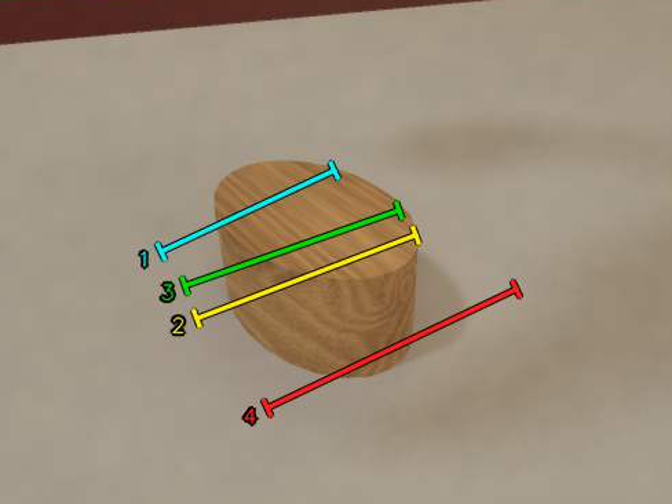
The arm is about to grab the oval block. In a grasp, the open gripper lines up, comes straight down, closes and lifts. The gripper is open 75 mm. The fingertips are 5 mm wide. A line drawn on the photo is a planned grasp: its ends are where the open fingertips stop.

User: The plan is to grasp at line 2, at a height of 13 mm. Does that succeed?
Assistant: Yes
